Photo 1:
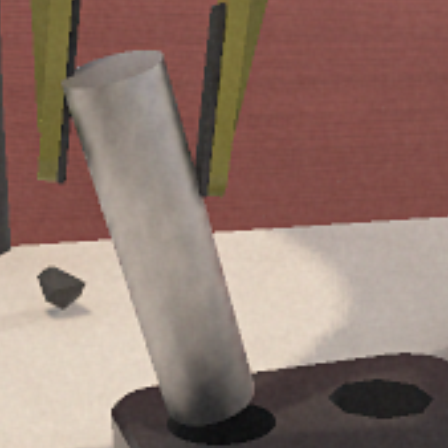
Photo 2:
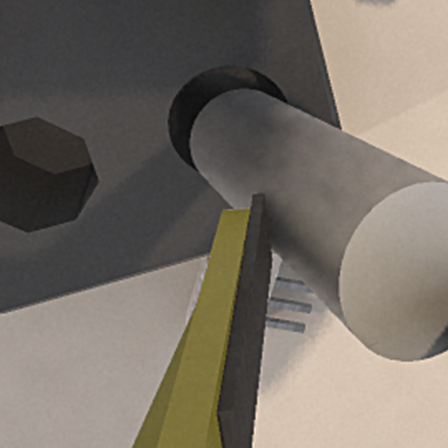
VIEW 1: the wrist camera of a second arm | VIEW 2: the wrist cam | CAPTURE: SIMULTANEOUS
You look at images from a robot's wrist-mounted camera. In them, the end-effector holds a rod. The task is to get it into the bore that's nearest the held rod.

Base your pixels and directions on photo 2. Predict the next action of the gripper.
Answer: Swing the rod's tail end 14° left and 11° away from the camera, pivoting on its tip. Move the rod 2 mm left. Then push it straight in.
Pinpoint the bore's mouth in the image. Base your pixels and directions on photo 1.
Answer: (221, 422)
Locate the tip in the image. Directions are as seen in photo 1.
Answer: (210, 397)
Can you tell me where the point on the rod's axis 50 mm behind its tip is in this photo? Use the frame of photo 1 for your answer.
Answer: (138, 157)
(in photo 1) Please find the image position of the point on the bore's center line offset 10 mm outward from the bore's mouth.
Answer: (220, 372)
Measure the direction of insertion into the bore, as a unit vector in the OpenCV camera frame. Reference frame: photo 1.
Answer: [0.00, 0.97, 0.25]
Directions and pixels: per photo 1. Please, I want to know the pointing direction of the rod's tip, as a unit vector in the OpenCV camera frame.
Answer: [0.21, 0.87, 0.44]
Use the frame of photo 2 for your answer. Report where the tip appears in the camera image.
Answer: (242, 139)
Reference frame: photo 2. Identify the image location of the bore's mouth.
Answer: (230, 123)
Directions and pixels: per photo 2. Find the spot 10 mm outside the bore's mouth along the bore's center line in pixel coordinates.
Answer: (231, 146)
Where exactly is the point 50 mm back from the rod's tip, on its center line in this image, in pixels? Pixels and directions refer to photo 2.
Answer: (358, 224)
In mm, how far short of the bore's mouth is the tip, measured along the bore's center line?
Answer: 5 mm
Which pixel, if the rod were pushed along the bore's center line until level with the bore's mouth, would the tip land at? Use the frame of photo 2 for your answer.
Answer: (241, 129)
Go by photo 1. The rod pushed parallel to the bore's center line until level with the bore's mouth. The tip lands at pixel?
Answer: (211, 420)
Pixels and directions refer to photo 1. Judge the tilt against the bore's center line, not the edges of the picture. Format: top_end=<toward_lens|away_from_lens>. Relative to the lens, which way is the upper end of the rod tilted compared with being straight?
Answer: top_end=toward_lens
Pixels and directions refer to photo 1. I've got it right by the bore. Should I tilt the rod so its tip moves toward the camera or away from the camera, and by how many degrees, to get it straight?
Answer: Tip toward the camera, 12°
